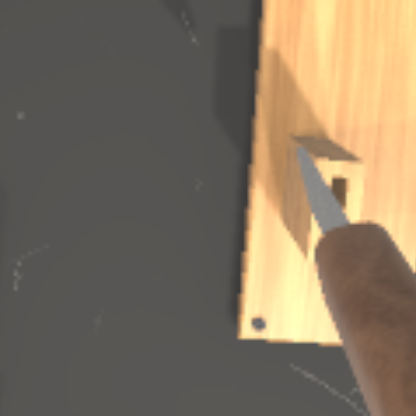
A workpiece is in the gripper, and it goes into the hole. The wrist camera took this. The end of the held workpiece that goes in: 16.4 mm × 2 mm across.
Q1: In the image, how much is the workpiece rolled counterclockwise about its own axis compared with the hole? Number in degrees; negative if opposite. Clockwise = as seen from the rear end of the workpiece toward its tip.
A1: 20
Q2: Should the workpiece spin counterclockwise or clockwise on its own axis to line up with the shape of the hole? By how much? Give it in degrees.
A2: 20 degrees clockwise
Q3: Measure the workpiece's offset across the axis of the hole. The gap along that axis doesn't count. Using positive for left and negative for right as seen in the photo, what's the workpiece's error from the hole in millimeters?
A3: +10.7 mm
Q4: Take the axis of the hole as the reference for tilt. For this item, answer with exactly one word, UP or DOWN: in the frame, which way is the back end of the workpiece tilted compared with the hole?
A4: DOWN
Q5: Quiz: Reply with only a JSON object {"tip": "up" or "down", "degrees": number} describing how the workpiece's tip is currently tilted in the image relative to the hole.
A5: {"tip": "up", "degrees": 7}
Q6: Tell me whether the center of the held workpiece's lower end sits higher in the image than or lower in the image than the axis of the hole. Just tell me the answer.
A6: higher
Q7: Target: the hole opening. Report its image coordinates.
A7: [336, 212]
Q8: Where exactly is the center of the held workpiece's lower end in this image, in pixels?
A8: [303, 170]
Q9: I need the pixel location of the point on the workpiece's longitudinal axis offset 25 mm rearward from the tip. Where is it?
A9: [319, 199]
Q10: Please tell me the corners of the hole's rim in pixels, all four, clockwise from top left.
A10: [331, 176], [348, 177], [341, 247], [324, 246]
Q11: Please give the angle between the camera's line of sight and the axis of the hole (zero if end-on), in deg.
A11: 14
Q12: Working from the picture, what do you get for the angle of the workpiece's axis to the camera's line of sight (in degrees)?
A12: 17
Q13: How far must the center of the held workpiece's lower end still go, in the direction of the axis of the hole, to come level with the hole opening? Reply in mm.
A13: Hard to tell when looking along the axis: about 1 to 29 mm. A look from the side would help.
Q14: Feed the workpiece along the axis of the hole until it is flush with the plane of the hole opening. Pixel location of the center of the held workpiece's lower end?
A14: [297, 165]
